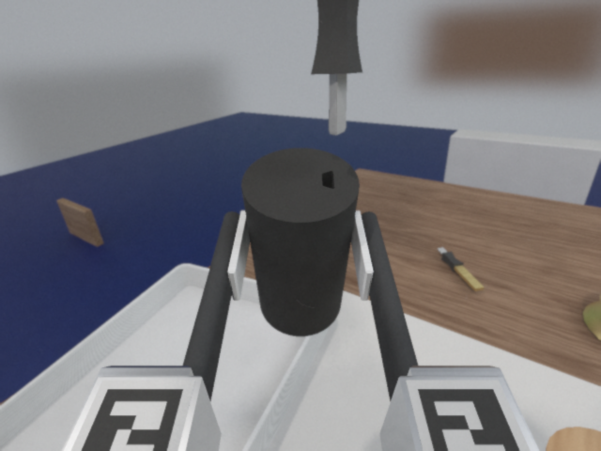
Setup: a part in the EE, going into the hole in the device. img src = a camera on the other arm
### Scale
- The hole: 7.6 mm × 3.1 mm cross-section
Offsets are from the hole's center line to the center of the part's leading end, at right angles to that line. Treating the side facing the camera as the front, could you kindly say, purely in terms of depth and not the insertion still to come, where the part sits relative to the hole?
Behind it

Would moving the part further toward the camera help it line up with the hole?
Yes

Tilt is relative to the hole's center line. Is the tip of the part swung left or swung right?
It's swung right.

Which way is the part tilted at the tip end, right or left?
Right

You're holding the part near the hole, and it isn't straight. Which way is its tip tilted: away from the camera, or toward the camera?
toward

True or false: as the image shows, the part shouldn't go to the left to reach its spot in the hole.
False

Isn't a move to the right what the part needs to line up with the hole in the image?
No
